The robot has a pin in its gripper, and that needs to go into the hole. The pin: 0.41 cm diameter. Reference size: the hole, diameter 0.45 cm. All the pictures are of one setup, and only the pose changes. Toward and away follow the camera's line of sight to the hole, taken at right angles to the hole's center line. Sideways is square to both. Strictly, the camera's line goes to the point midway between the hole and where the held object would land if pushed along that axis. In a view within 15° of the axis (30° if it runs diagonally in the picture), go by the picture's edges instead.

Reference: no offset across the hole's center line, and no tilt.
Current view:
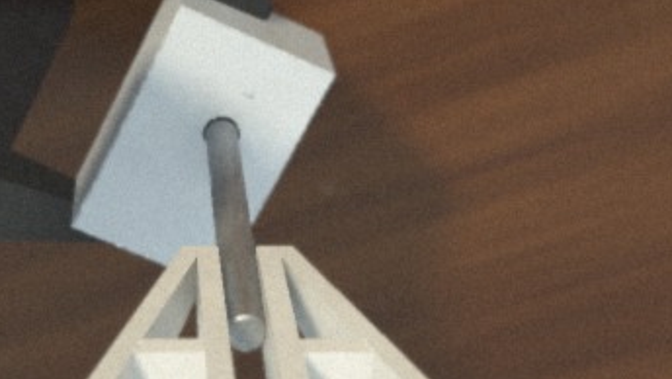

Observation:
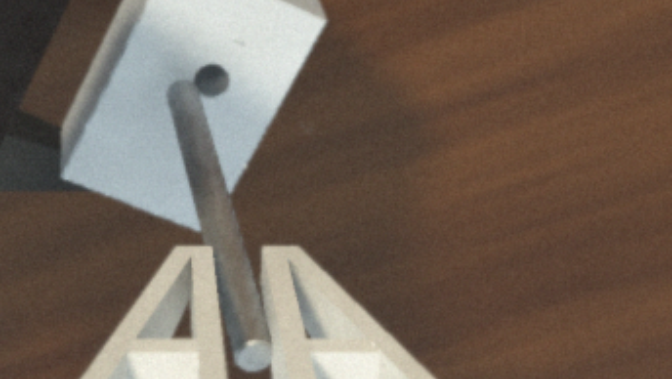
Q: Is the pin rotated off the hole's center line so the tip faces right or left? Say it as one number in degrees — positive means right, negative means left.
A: -4

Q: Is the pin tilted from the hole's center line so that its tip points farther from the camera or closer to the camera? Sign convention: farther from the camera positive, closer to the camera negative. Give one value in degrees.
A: -8

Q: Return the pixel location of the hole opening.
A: (211, 81)

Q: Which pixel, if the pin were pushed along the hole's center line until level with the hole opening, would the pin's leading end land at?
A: (181, 86)

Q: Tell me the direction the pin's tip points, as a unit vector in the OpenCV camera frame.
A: [-0.12, -0.58, 0.81]

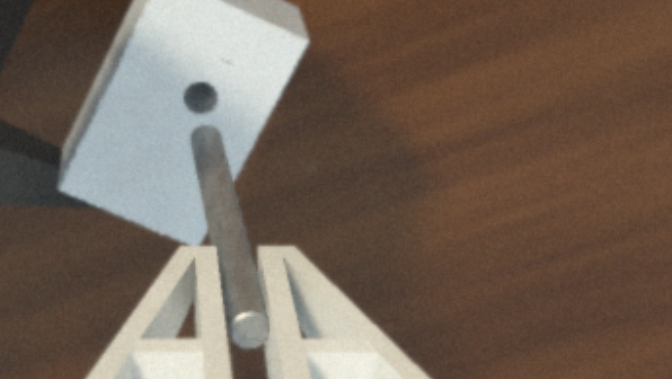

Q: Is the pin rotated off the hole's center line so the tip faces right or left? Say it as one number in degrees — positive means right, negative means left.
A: -3

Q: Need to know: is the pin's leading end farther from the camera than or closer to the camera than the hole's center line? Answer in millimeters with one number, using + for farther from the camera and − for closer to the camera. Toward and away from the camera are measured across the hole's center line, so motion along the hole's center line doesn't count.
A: +2.0

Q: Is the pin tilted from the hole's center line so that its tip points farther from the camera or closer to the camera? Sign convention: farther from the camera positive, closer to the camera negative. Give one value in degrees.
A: 0

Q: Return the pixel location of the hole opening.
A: (200, 98)

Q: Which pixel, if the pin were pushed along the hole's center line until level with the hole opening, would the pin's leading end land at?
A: (203, 112)

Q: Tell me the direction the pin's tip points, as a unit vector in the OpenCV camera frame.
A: [-0.05, -0.41, 0.91]

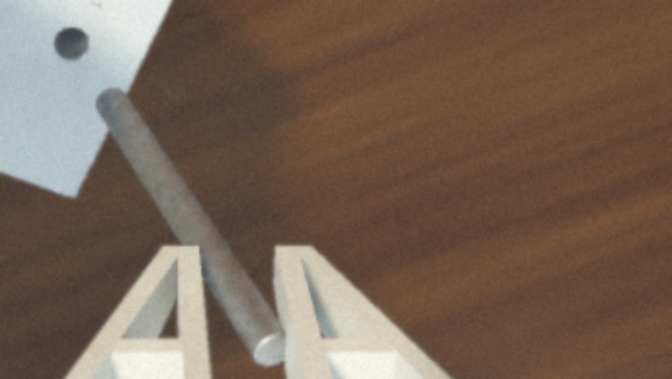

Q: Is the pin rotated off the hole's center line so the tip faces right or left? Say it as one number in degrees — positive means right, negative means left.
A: -11

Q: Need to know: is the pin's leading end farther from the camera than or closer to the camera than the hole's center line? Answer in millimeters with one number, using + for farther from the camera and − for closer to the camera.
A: +5.2

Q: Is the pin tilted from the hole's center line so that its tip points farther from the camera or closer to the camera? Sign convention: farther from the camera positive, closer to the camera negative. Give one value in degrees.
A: -8

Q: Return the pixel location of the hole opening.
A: (71, 44)

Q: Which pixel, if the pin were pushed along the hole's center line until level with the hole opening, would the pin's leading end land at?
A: (103, 74)

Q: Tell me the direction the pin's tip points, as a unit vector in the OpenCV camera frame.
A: [-0.34, -0.55, 0.77]

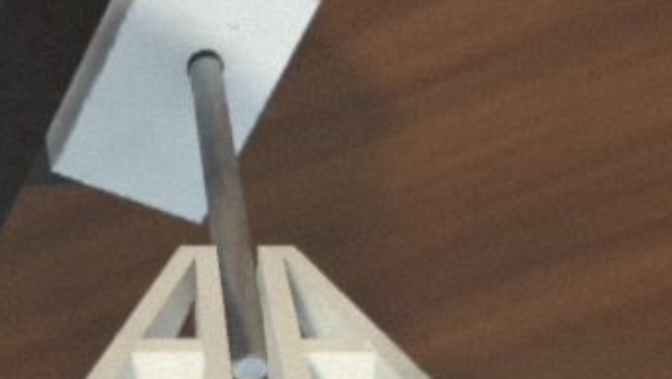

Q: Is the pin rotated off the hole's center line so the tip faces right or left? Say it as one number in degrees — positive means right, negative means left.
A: +9

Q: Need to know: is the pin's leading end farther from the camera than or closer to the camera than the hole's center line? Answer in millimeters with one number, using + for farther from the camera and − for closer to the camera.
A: 0.0

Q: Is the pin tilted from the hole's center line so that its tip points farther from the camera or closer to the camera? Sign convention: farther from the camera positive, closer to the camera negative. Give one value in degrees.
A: -10

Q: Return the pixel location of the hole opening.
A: (205, 67)

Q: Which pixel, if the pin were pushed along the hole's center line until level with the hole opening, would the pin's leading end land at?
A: (204, 67)

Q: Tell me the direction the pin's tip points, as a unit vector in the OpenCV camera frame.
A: [-0.06, -0.66, 0.75]

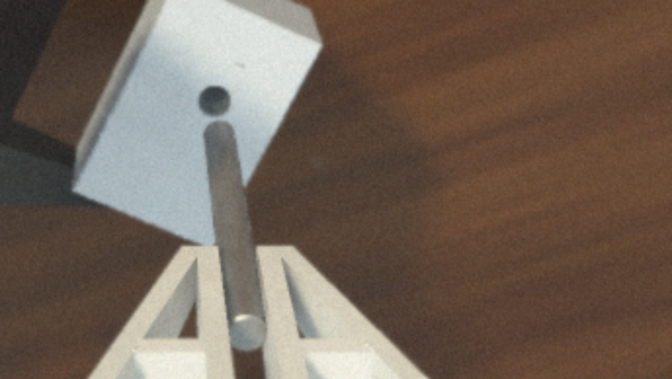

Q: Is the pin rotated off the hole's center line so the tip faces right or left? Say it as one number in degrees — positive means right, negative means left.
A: 0

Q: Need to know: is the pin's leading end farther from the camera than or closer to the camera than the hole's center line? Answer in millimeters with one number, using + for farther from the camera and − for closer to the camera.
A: 0.0

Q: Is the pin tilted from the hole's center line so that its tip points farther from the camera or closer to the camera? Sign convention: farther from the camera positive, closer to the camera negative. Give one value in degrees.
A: 0

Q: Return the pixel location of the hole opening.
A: (214, 101)

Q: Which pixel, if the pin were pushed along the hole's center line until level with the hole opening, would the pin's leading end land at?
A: (215, 101)

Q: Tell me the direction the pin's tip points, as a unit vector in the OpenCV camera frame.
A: [-0.01, -0.43, 0.90]

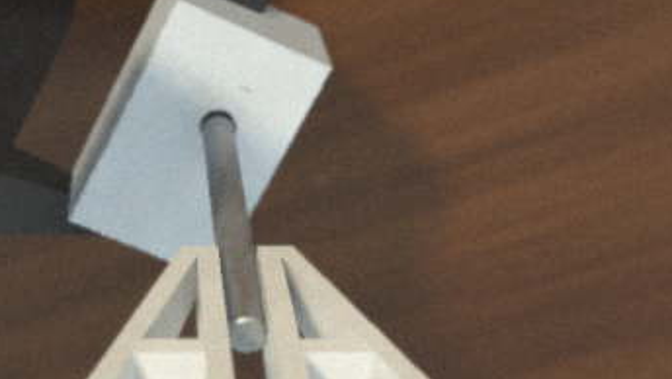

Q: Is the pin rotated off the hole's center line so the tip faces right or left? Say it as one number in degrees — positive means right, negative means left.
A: 0

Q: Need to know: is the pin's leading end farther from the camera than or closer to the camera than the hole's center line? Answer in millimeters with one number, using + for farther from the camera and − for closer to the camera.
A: +0.1

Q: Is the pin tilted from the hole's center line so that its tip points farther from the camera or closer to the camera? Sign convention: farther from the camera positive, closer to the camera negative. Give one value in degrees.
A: 0

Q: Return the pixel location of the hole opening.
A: (218, 126)

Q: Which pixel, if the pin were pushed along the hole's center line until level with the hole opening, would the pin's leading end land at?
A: (217, 127)

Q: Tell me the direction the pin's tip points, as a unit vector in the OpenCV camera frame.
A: [-0.01, -0.44, 0.90]
